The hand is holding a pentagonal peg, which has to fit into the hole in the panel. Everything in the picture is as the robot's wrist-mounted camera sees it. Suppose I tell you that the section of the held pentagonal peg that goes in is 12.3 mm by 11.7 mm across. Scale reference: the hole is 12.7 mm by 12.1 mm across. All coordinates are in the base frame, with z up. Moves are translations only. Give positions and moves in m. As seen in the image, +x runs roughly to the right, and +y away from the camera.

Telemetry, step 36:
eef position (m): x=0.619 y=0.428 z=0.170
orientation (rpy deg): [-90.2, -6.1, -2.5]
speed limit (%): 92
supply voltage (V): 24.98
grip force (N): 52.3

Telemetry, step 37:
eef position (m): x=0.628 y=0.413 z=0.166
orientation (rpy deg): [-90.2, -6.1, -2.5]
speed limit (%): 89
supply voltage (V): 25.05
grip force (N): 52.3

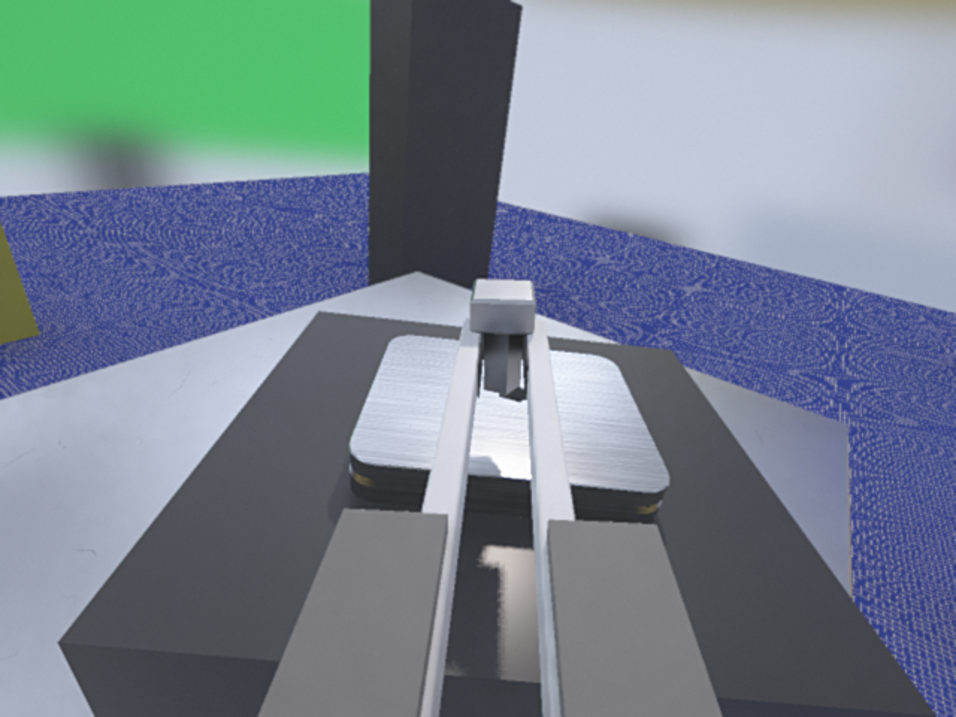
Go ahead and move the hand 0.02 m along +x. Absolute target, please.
x=0.648 y=0.413 z=0.166
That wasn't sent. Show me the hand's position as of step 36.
x=0.619 y=0.428 z=0.170
